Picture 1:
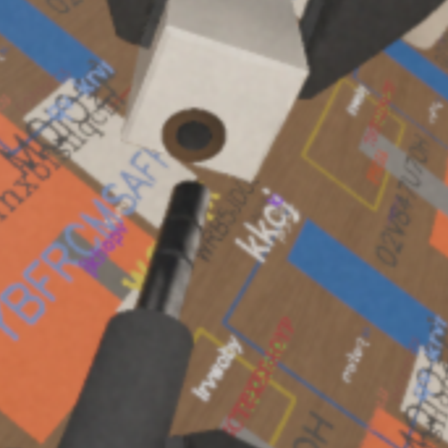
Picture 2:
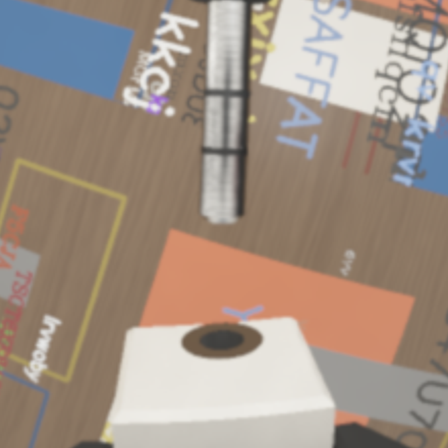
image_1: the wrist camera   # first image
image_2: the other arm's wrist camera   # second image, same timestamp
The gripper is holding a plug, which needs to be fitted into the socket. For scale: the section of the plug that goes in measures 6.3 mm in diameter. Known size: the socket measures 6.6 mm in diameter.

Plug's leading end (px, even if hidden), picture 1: (192, 191)
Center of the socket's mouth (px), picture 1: (193, 135)
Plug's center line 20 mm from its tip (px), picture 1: (166, 282)
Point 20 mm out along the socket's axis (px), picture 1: (188, 204)
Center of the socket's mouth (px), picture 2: (222, 340)
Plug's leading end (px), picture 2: (221, 220)
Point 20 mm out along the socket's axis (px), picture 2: (217, 212)
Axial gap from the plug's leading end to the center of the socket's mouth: 19.5 mm
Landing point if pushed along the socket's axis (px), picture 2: (225, 347)
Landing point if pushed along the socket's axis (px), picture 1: (196, 124)
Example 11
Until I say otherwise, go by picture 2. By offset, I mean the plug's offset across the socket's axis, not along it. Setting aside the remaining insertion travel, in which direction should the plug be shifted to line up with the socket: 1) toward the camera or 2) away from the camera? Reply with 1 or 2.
2
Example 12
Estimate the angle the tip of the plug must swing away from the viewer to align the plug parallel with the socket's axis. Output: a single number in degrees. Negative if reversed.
5.4
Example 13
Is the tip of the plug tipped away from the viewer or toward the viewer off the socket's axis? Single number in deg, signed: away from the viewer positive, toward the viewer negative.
-5.4
